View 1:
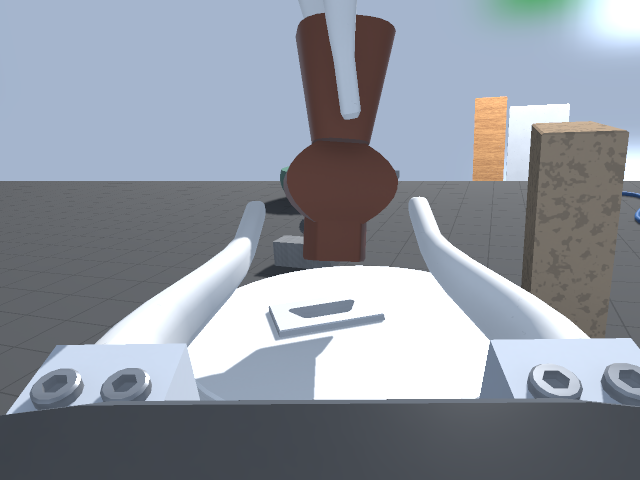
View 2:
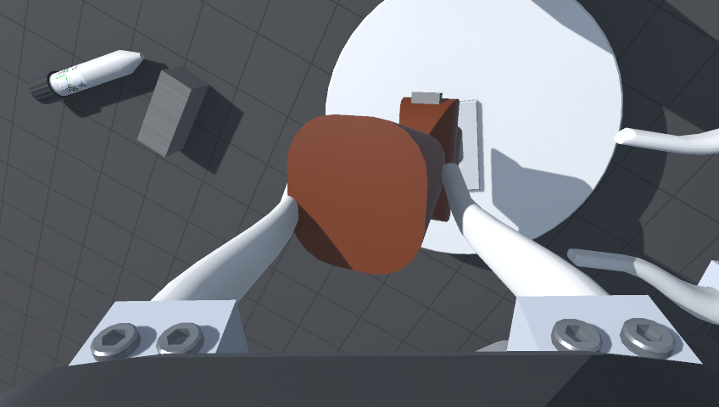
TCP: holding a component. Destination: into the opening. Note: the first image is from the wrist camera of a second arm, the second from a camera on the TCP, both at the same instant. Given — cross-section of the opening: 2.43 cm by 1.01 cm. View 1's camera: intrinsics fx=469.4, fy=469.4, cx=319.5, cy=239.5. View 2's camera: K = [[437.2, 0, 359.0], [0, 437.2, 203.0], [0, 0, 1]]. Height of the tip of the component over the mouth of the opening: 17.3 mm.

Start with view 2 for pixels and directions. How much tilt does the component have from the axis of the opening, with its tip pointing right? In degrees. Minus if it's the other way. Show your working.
Tip at [449, 148]
50 mm back along its center line: [399, 173]
If it were straight, that would be at [447, 201]
The difference has a component of 49.8 px left
At about 3.89 px/mm, that's 49.8 / 3.89 = 12.8 mm
Its back end leans asin(12.8 / 50) = 15° that way, so its tip points right
=> 15
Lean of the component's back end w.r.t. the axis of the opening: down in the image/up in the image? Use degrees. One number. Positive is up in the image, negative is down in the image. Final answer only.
7
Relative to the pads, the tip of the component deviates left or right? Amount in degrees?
right, 24 deg
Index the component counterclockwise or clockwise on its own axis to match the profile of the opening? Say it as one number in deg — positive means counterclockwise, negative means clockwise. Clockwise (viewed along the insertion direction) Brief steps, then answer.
Across its tip, its midline runs from [447, 177] to [451, 119]
Matched to the opening, that would run from [450, 177] to [448, 119]
So it's rolled about 7° clockwise
=> 7
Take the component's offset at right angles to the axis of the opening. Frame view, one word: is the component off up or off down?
up
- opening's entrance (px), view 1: [324, 309]
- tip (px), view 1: [335, 260]
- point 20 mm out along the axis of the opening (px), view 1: [321, 255]
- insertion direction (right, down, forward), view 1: [0.05, 0.96, 0.27]
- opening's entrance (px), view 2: [450, 148]
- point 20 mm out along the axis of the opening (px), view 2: [449, 164]
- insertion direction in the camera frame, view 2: [0.20, -0.38, 0.90]
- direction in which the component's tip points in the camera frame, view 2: [0.44, -0.24, 0.87]
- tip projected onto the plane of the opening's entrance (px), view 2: [449, 136]
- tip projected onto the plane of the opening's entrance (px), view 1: [338, 307]
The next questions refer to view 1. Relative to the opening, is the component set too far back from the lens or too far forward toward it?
Too far back from the lens, 1.2 mm.
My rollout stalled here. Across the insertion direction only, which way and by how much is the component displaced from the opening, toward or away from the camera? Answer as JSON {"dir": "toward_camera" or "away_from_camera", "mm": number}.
{"dir": "away_from_camera", "mm": 1.2}
